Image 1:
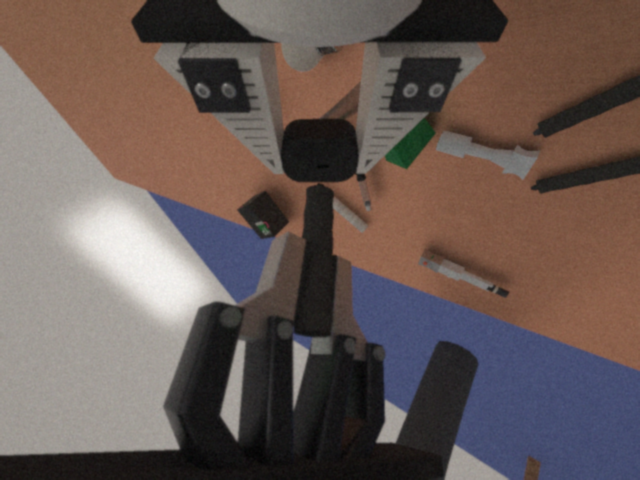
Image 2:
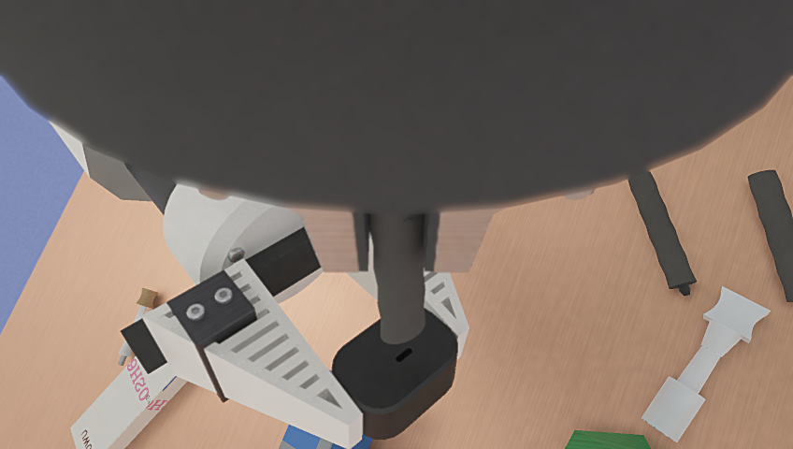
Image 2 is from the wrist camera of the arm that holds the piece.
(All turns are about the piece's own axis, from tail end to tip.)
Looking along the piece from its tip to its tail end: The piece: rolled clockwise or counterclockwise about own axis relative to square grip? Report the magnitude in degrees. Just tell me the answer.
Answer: Clockwise, 31 degrees
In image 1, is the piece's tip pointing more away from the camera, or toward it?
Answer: Away
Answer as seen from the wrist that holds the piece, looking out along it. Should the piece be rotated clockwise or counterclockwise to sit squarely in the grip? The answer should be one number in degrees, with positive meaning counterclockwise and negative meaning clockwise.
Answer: -31
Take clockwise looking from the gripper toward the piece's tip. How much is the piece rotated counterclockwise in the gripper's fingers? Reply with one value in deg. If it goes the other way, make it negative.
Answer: 31
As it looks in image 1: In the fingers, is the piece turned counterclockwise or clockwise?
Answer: Counterclockwise
